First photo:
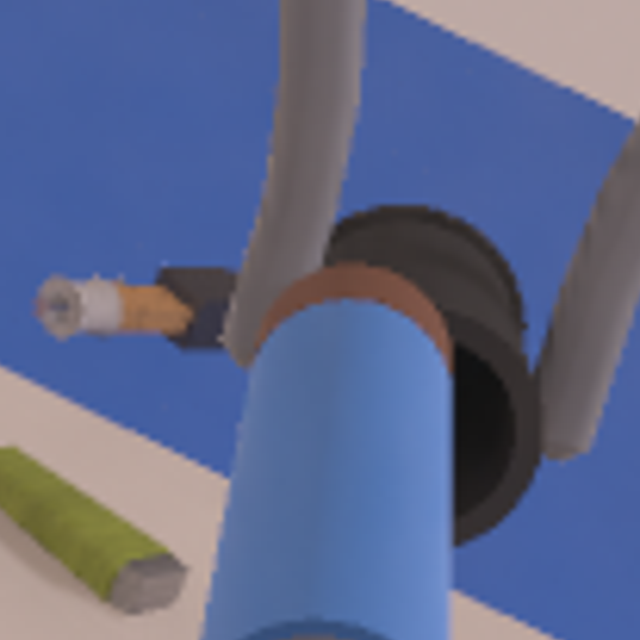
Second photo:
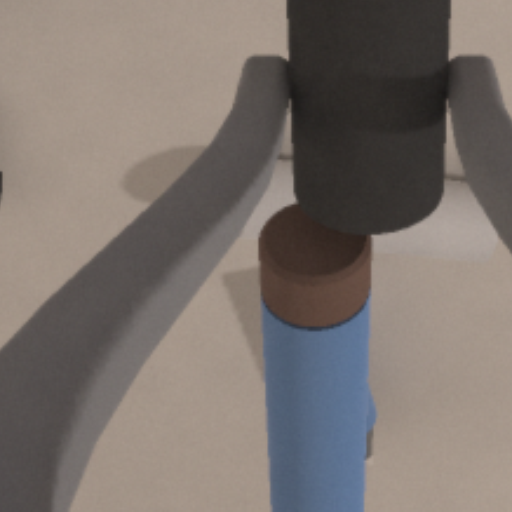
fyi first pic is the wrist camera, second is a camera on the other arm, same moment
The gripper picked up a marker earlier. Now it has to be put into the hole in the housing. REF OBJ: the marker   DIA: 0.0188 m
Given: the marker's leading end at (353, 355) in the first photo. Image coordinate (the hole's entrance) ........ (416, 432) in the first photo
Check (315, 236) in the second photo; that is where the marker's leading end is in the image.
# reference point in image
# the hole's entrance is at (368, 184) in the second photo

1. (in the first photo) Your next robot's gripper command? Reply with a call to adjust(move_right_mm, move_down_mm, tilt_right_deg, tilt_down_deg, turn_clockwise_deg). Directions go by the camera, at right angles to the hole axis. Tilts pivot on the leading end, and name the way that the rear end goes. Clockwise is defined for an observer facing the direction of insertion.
adjust(6.4, 9.2, 3, -5, 0)
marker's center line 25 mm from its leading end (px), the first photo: (344, 448)
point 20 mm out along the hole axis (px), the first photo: (424, 490)
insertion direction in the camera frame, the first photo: [0.00, -0.33, 0.94]
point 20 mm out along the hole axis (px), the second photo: (368, 275)
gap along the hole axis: 0.53 cm
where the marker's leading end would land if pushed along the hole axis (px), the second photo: (314, 211)
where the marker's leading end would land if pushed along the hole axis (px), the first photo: (352, 342)
